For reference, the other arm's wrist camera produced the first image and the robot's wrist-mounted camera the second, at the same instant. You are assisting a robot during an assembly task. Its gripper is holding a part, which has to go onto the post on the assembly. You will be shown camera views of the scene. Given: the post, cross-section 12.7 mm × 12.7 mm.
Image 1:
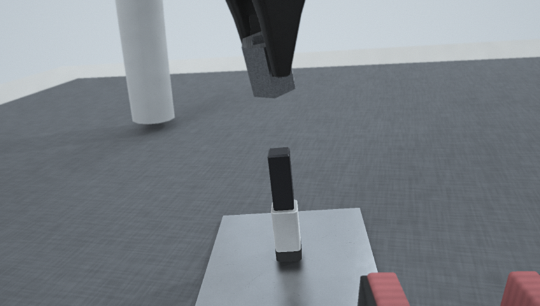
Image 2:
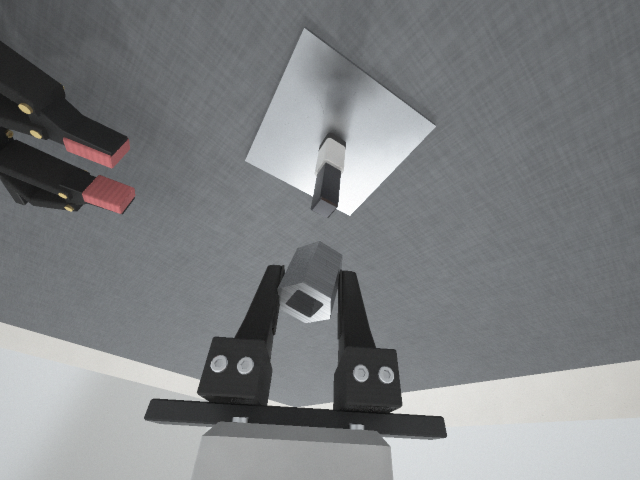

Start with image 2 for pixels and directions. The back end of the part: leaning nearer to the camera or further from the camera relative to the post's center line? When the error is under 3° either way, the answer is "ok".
Nearer
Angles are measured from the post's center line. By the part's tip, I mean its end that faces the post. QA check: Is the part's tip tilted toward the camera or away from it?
The tip is tilted 10° away from the camera.
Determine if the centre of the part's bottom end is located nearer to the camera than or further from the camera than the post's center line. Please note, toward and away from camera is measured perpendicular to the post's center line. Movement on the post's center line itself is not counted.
Further
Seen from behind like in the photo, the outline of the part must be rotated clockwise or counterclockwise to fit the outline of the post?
clockwise
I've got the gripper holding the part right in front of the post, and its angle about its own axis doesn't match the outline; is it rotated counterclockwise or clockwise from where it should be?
It's rotated 2° counterclockwise from where it should be.
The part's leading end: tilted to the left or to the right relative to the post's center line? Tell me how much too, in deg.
9° right
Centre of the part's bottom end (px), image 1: (274, 87)
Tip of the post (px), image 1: (278, 151)
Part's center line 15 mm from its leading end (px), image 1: (268, 62)
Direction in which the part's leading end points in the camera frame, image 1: [0.20, 0.80, 0.56]
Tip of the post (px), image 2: (324, 208)
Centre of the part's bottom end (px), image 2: (319, 261)
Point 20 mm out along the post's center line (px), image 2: (320, 233)
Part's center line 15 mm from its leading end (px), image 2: (312, 281)
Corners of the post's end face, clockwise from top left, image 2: (321, 199), (336, 207), (327, 218), (311, 210)
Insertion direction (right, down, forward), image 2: [0.09, -0.74, 0.67]
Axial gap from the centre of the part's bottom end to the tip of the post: 37.4 mm
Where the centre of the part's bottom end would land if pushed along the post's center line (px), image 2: (326, 211)
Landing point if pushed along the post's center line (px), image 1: (280, 149)
